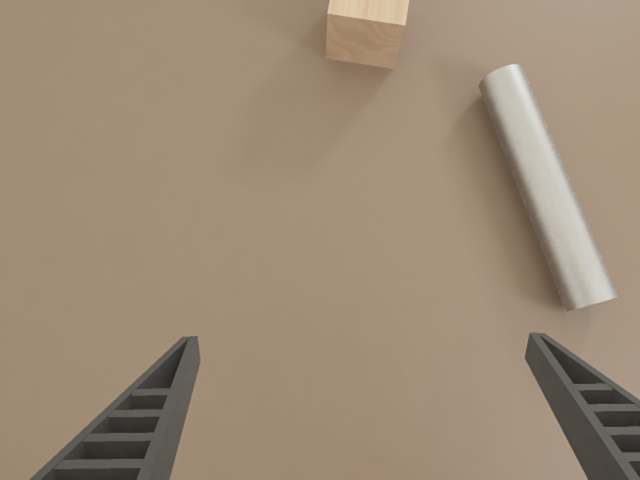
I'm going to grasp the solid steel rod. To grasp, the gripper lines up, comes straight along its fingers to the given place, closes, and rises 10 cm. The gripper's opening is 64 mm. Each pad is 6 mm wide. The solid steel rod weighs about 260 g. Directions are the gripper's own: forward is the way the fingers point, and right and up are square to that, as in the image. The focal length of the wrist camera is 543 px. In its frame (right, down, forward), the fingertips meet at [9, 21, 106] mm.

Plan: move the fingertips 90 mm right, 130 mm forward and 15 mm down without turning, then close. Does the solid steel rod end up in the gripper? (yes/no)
yes

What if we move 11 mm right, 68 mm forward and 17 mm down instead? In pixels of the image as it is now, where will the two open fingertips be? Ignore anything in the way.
[276, 262] and [475, 260]

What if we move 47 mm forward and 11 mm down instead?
[234, 278] and [460, 276]

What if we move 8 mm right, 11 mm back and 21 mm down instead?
[242, 473] and [572, 468]

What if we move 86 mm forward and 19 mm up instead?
[242, 135] and [440, 135]

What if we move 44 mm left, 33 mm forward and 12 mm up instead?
[34, 223] and [302, 222]

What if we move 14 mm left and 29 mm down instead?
[149, 459] and [443, 455]

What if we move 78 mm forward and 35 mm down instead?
[249, 292] and [431, 290]
